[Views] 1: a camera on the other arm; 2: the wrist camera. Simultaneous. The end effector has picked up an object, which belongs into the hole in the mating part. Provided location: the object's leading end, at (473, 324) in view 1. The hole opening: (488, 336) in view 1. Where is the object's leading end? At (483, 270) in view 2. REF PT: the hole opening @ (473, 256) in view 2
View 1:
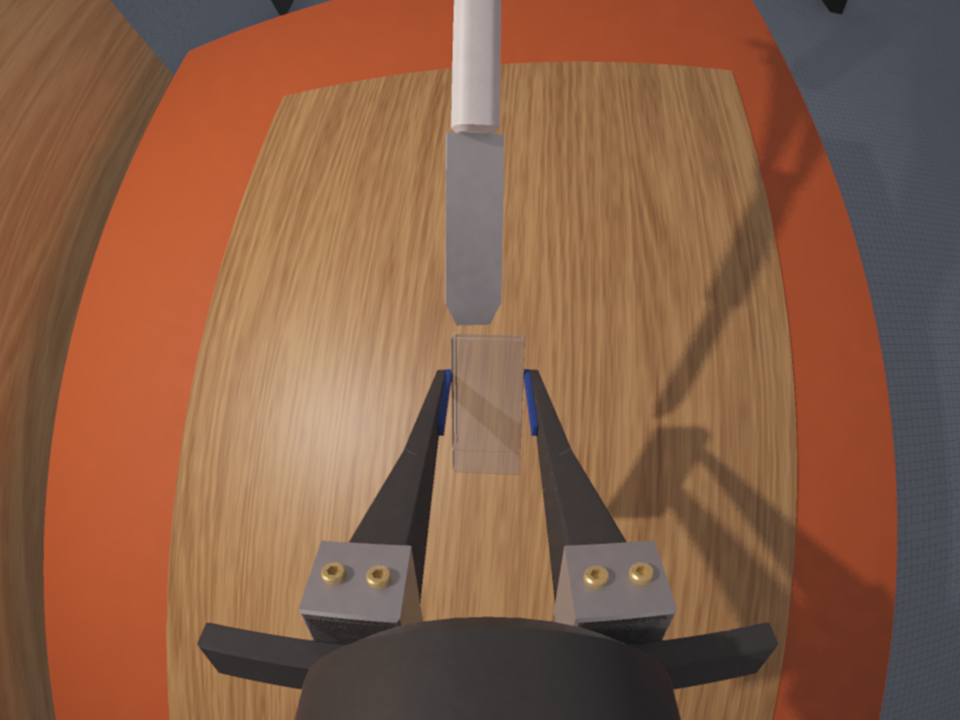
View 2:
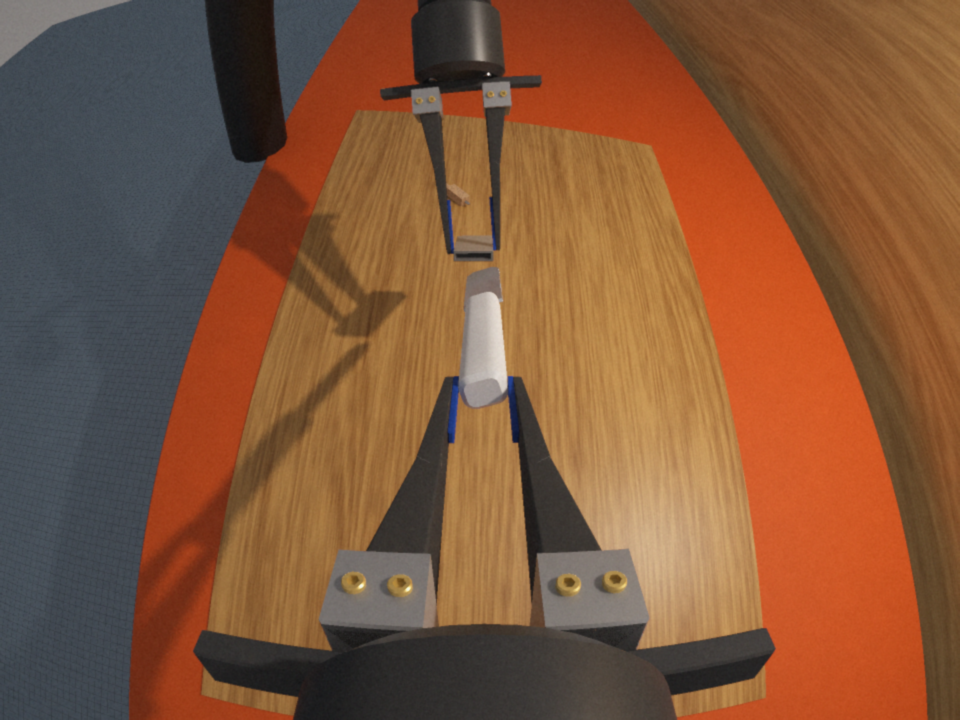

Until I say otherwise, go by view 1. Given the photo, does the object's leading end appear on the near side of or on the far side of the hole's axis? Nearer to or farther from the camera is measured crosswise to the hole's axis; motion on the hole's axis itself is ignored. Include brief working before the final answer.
View 1: leading end at (473, 324), hole at (488, 336)
View 2: leading end at (483, 270), hole at (473, 256)
Let g be the gap along the axis, d the offset away from view 1's camera, and s the offset to the right in view 1
s ≈ -5.3 mm
In view 1 it looks 4.0 mm out along the axis: 0.97 g + 0.23 d = 4.0
In view 2 it looks 8.2 mm out along the axis: 0.23 g + 0.96 d + 0.17 s = 8.2
Solving: g = 2.0 mm, d = 9.0 mm
Answer: far side

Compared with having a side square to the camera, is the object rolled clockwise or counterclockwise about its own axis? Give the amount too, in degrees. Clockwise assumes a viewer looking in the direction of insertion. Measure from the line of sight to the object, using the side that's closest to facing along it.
counterclockwise, 11°

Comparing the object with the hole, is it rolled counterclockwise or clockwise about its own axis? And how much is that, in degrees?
counterclockwise, 17°

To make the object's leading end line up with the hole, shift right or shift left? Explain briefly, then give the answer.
Leading end at (473, 324), hole at (488, 336)
Gap along the axis ≈ 2.0 mm
Pushed straight in, it lands at (473, 330)
Its miss has a component of 15.2 px left
Scale that way ≈ 2.86 px/mm
Offset = 15.2 / 2.86 = 5.3 mm
Answer: right

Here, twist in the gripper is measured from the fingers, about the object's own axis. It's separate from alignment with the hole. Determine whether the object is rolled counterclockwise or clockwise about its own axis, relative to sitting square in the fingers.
counterclockwise
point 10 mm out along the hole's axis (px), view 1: (488, 307)
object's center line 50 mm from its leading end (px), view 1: (474, 183)
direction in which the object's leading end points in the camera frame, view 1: [-0.01, 0.96, 0.29]
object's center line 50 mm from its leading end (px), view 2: (483, 294)
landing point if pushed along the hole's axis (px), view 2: (483, 269)

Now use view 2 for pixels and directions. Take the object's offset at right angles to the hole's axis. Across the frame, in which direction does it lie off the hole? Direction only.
right

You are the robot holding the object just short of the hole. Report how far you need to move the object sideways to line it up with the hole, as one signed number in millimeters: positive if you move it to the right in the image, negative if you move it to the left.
-6.1 mm
